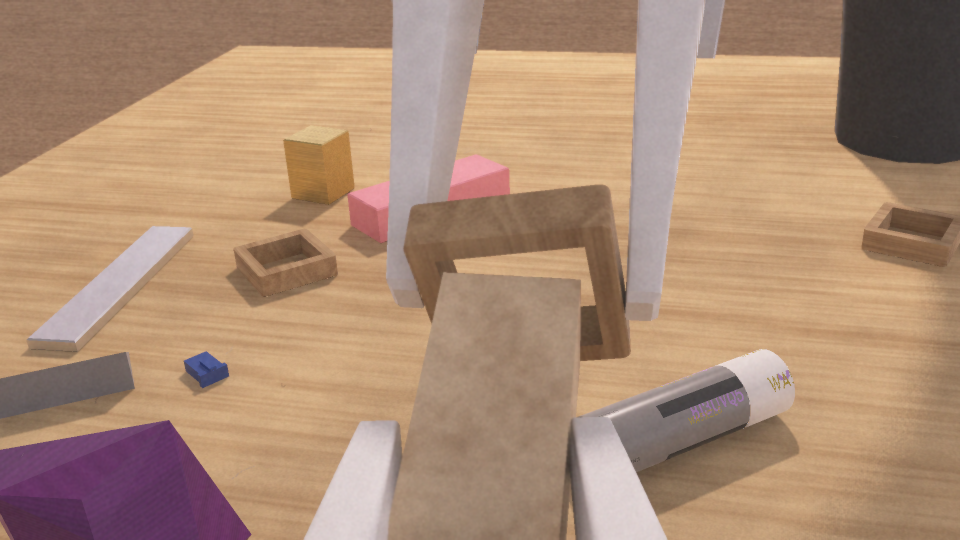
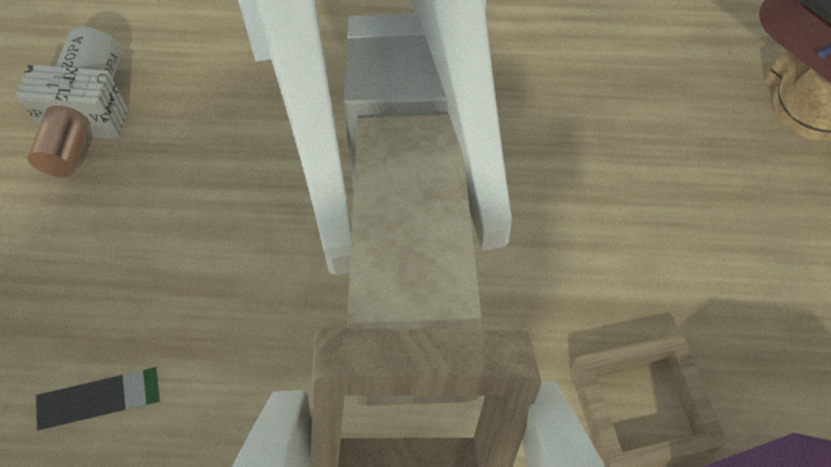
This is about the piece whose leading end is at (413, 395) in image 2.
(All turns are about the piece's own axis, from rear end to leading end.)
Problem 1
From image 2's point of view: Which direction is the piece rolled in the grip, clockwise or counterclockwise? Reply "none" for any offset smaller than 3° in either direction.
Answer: Clockwise
